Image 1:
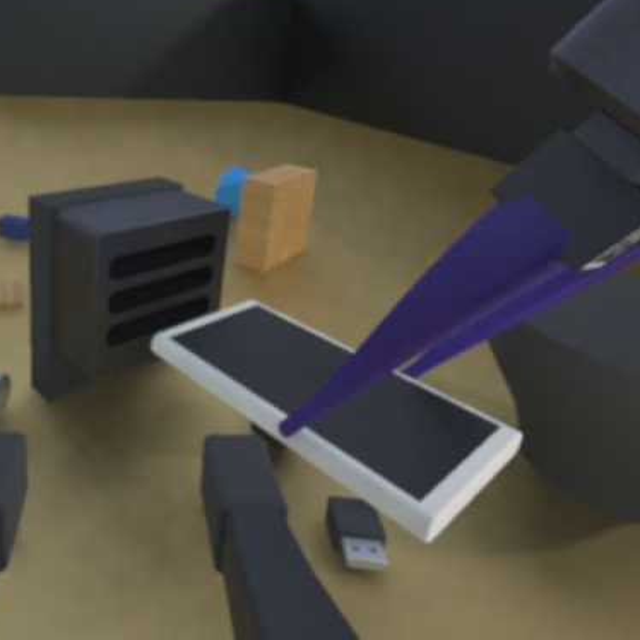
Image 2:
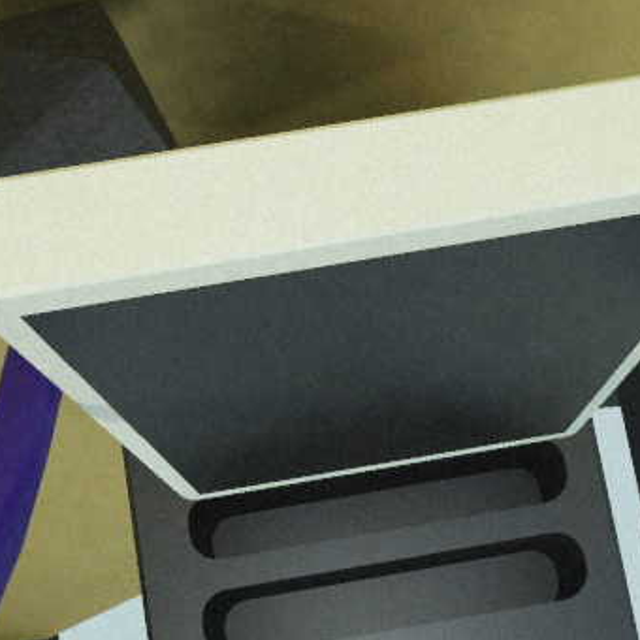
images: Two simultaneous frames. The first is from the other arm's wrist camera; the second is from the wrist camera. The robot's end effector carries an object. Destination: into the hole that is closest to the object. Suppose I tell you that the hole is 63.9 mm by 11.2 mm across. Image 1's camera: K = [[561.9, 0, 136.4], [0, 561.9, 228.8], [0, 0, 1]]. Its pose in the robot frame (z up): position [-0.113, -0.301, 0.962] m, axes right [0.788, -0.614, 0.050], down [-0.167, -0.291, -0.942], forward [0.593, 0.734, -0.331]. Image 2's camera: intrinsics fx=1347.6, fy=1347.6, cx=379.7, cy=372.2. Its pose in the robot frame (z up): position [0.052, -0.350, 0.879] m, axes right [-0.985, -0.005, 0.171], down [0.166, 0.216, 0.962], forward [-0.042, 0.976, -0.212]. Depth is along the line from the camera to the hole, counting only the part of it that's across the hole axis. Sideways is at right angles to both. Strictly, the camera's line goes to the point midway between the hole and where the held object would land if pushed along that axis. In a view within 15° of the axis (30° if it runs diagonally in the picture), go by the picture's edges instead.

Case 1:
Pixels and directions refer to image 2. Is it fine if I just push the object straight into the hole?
No. Shift the object 4.8 mm down in the image. Then guide it straight in.
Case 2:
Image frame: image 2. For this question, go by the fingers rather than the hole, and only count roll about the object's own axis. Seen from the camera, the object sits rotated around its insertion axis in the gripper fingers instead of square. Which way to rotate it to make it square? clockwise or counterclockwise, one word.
clockwise
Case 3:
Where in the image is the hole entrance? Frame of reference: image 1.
(163, 288)
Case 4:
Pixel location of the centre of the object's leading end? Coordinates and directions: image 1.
(206, 323)
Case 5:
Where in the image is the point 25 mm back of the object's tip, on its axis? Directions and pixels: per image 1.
(251, 350)
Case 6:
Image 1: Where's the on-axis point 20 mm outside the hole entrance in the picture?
(193, 305)
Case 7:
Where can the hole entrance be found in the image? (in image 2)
(378, 497)
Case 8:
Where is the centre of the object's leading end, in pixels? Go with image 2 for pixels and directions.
(378, 440)
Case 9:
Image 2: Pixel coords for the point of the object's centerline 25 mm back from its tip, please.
(379, 408)
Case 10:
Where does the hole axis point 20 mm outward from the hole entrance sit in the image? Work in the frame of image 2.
(379, 481)
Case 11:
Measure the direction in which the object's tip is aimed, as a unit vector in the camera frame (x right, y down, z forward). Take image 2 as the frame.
[-0.01, 0.21, 0.98]
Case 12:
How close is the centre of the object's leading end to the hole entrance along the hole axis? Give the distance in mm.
29.1 mm
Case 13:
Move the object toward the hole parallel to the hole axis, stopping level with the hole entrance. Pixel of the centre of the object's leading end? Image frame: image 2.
(377, 469)
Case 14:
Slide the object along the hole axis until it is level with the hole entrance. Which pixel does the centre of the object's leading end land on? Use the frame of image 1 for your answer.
(162, 298)
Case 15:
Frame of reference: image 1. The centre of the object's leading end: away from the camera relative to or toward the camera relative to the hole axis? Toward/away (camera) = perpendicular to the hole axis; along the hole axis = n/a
away
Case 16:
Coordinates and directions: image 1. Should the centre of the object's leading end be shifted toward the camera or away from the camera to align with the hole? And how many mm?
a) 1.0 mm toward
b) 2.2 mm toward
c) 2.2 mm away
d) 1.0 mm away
b
